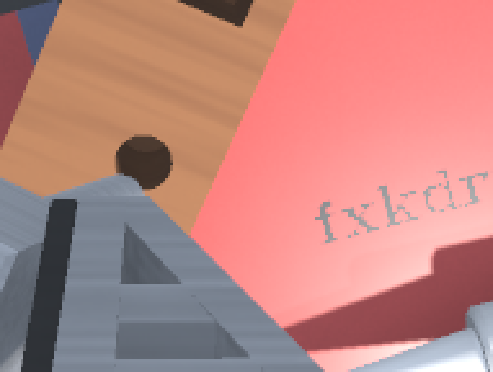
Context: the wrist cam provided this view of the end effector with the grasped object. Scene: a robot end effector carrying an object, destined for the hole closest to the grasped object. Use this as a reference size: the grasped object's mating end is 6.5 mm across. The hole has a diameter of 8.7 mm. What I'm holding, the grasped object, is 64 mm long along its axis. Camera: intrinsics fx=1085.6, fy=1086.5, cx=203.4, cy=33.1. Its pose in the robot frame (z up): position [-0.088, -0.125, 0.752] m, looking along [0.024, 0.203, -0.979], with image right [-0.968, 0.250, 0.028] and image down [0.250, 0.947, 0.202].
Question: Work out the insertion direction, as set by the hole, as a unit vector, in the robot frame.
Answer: [0.00, 0.00, -1.00]

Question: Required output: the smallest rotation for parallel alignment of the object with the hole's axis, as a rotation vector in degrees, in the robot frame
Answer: [-17, -7, 0]

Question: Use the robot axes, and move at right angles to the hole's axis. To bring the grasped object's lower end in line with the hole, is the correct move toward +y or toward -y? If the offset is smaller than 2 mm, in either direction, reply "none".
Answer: +y

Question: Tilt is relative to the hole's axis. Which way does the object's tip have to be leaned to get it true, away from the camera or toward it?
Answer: Toward

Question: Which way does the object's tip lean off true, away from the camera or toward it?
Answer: Away

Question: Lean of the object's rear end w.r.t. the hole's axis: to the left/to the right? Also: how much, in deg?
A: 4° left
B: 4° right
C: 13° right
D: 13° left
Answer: D

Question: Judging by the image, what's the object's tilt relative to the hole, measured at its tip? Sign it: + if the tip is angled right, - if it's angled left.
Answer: 13°

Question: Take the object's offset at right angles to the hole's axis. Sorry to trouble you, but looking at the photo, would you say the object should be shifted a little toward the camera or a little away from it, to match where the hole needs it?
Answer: away

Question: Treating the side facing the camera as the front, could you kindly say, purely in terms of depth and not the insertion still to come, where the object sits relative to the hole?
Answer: In front of it
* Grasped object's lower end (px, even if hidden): [120, 200]
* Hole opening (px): [143, 162]
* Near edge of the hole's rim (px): [146, 135]
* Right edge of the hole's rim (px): [172, 165]
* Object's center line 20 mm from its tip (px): [72, 220]
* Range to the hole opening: 16.5 cm
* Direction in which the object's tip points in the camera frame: [0.17, 0.05, 0.98]
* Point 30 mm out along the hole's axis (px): [136, 240]
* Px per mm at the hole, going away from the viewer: 6.4
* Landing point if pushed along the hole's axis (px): [129, 127]
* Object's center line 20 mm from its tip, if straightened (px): [110, 269]
